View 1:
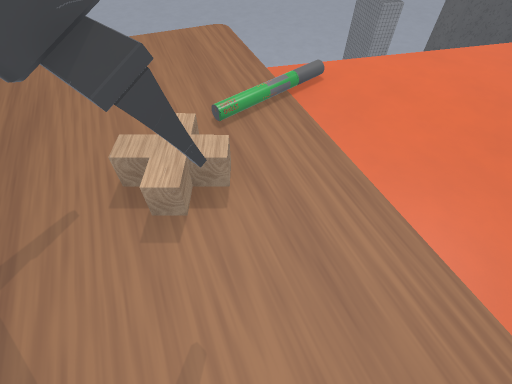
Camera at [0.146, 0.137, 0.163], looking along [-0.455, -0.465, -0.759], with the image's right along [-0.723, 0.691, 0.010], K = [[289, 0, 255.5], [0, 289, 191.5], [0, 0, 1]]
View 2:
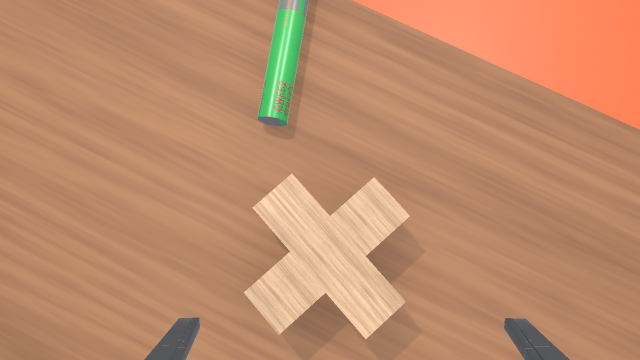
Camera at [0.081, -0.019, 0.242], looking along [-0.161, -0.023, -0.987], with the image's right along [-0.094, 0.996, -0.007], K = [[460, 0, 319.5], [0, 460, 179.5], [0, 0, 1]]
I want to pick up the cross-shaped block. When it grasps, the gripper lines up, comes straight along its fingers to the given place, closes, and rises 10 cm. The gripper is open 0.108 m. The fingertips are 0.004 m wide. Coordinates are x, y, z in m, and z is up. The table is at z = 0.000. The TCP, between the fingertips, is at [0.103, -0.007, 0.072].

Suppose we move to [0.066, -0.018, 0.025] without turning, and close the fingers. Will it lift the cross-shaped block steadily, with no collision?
Yes.

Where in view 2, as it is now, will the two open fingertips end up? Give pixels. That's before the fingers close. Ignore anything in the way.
[212, 225] and [441, 225]

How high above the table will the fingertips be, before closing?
0.025 m

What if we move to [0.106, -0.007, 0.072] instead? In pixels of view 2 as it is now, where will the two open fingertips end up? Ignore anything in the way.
[199, 329] and [503, 330]

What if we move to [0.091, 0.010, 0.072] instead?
[250, 292] and [551, 292]

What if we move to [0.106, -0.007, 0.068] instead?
[202, 328] and [498, 329]

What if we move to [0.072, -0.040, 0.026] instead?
[164, 231] and [395, 231]

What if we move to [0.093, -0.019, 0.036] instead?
[196, 283] and [443, 284]

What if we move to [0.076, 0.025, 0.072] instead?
[296, 253] and [594, 253]

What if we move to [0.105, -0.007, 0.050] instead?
[214, 318] and [482, 318]
